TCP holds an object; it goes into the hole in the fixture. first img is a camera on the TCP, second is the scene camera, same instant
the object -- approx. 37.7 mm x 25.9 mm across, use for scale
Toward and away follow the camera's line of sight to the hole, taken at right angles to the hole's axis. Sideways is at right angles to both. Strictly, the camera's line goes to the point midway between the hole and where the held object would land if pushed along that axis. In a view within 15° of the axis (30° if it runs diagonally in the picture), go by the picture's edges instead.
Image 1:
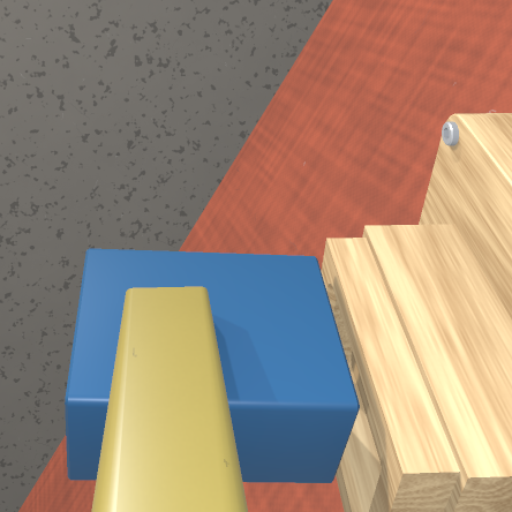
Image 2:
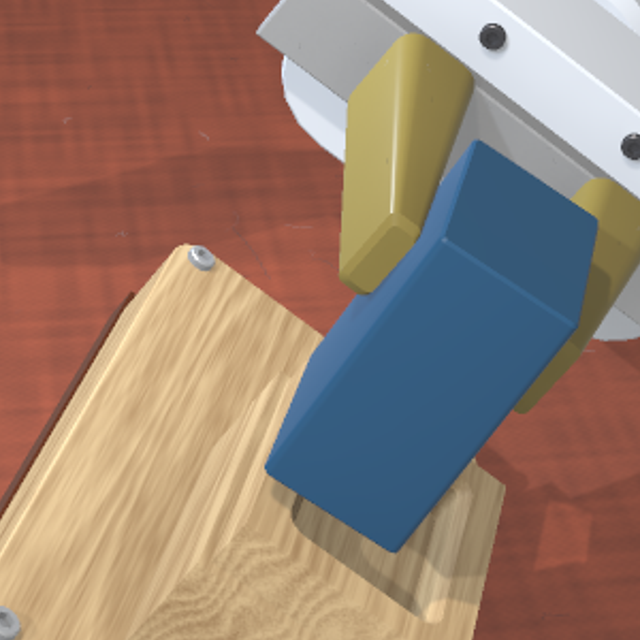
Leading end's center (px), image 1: [324, 361]
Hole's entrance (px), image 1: [343, 399]
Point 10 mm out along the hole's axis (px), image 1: [298, 400]
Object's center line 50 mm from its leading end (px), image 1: [89, 355]
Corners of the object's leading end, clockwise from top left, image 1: [316, 257], [360, 406], [333, 481], [298, 329]
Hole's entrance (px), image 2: [386, 503]
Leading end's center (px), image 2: [351, 451]
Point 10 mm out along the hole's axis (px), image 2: [421, 465]
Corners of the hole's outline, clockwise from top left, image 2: [344, 397], [465, 485], [431, 619], [298, 523]
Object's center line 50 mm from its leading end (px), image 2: [516, 238]
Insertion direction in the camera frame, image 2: [-0.63, 0.72, 0.29]
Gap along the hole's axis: 5 mm
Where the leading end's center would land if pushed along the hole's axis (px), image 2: [333, 471]
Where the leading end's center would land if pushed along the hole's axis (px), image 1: [348, 361]
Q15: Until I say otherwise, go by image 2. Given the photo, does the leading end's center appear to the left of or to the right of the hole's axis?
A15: Left
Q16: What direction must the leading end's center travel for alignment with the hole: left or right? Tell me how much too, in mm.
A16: Right, 10 mm
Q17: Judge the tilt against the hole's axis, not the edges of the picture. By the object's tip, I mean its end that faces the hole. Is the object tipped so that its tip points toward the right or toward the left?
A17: Its tip points toward the right.
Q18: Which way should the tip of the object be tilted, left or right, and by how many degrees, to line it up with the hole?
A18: Left, 4 degrees
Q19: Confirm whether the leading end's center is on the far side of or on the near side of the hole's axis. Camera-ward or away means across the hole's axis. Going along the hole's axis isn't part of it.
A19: Near side
